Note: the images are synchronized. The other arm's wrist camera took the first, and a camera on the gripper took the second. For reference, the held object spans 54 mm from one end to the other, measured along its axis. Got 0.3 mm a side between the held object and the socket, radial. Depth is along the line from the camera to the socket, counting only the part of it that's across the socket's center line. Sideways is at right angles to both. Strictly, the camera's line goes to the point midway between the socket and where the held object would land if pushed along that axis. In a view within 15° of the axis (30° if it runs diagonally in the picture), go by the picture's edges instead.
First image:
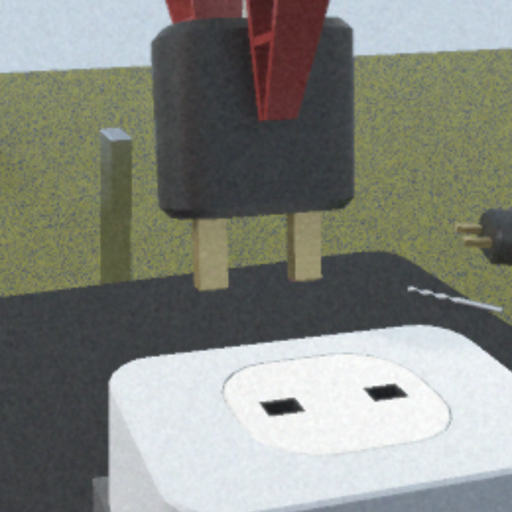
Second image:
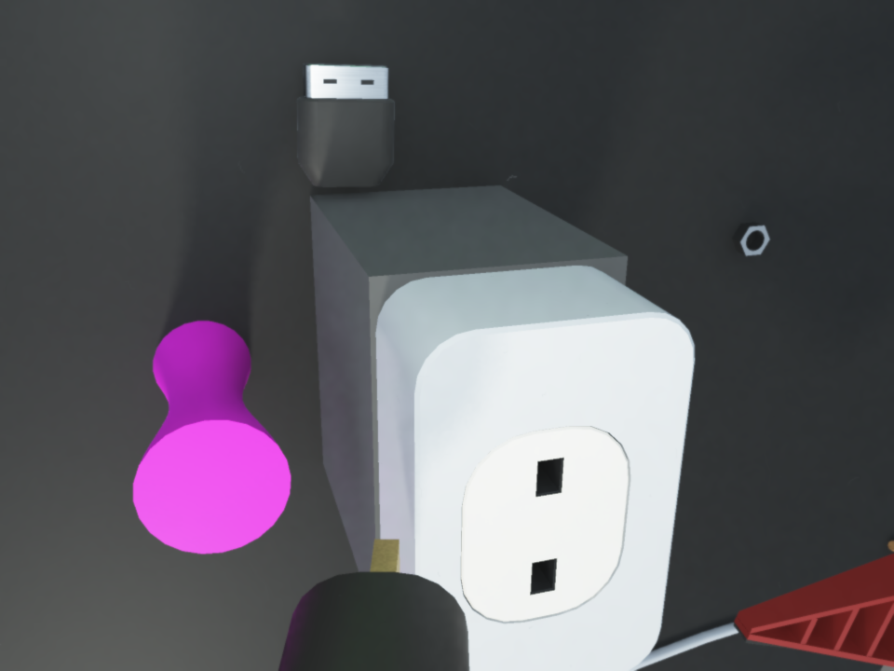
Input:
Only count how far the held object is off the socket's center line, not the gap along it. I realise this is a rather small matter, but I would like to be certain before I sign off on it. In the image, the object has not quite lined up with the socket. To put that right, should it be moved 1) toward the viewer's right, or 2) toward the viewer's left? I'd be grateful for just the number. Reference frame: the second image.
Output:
1

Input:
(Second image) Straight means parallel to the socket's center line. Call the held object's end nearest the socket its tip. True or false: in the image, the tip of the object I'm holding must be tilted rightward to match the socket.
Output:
False

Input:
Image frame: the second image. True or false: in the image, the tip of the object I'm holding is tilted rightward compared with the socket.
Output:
True

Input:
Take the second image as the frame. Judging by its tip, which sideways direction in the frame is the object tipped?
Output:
Right

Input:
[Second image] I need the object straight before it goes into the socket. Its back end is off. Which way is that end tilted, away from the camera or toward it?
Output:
Toward the camera.

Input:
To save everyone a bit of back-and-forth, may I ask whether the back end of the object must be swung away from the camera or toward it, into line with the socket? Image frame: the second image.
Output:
Away

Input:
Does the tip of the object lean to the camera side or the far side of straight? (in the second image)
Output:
It leans to the far side, by 7°.
